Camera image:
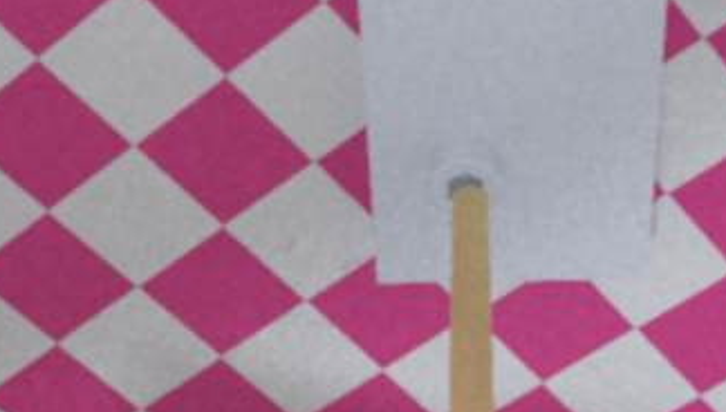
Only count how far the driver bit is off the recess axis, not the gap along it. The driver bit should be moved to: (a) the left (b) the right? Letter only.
a
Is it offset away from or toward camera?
Toward
